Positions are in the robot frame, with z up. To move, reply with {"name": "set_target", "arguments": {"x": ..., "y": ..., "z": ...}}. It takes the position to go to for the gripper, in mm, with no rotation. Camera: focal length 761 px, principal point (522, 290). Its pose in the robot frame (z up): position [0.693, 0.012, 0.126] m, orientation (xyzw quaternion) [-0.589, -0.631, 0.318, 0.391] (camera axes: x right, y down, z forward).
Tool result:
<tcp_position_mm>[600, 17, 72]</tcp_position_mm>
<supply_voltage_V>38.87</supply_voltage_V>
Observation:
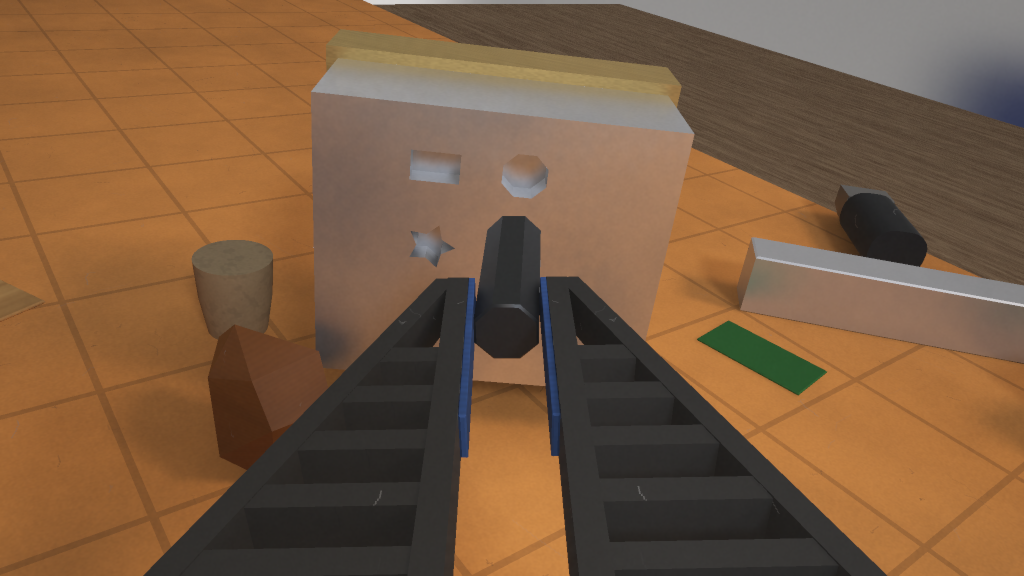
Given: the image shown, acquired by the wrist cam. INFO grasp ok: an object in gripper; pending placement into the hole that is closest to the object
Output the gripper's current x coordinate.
600 mm

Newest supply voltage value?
38.87 V

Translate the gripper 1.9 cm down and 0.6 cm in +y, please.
{"name": "set_target", "arguments": {"x": 600, "y": 23, "z": 53}}
